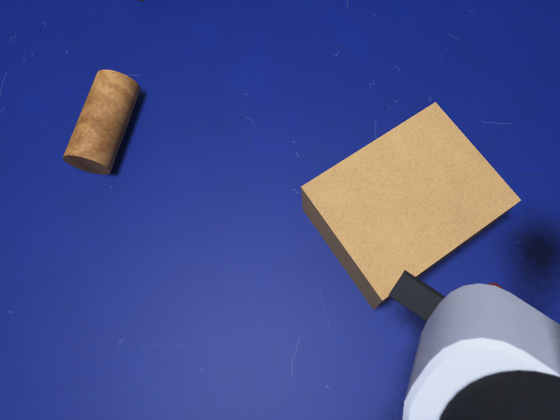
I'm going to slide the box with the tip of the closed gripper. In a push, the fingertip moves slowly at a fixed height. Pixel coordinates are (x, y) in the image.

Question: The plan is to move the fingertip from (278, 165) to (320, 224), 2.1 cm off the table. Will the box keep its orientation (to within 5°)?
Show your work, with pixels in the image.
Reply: In the image, it goes mostly down.
The center of mass is at (404, 205).
The push's line passes left of the center of mass.
Pushing down, left of the center of mass, turns it counterclockwise.
Answer: No
